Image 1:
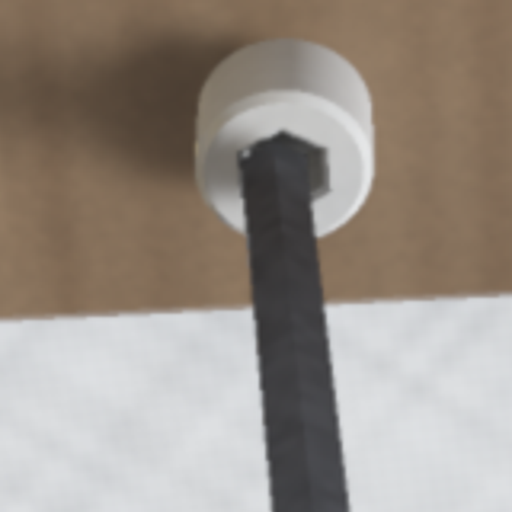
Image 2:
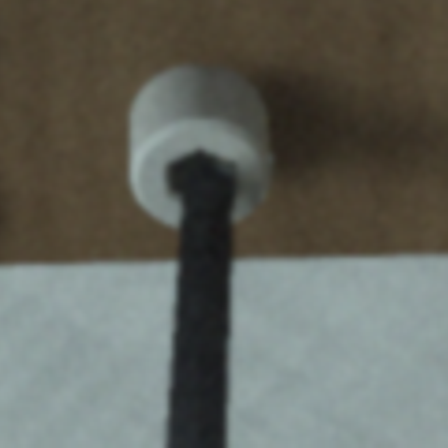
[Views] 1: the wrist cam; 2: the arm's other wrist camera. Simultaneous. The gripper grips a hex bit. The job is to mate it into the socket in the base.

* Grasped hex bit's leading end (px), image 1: x=273, y=171
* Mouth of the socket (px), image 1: x=283, y=172
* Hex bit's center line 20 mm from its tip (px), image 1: x=302, y=436
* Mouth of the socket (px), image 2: x=201, y=179
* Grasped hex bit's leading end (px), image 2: x=208, y=185
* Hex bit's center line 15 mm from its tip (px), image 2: x=198, y=399
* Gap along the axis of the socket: 0.02 cm
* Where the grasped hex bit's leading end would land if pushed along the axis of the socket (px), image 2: x=208, y=182
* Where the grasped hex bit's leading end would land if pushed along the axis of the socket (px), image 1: x=273, y=168
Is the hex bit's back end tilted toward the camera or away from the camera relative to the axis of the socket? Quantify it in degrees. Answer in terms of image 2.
Toward, 1°
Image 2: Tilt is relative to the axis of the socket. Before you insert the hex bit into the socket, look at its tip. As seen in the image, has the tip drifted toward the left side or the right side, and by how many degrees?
The right side, 4 degrees
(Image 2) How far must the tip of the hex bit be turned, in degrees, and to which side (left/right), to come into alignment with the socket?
4 degrees, left
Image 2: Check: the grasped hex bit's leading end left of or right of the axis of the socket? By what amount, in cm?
Right, 0.04 cm
